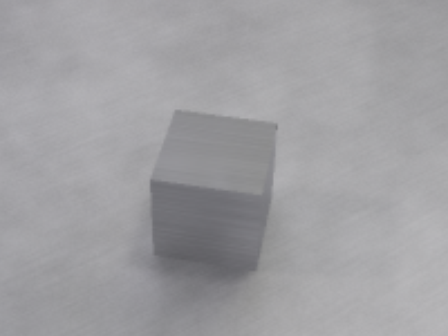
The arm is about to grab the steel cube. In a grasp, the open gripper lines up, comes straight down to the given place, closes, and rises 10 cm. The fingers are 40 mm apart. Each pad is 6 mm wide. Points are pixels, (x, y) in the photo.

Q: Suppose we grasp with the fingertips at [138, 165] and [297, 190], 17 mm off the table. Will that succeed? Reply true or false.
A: true
